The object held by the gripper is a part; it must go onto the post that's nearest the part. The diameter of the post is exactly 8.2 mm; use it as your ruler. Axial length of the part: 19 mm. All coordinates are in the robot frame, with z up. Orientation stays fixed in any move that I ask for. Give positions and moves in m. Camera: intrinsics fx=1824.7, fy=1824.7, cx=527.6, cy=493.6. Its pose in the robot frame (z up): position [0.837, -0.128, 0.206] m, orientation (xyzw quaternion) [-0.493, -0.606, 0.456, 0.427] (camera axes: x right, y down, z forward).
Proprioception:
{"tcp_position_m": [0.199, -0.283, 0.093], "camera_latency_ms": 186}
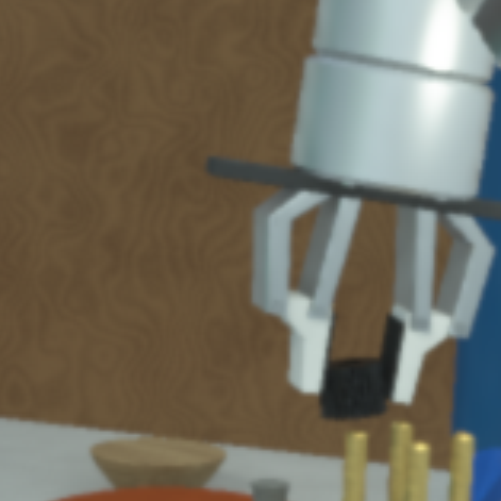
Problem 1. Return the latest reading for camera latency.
186 ms
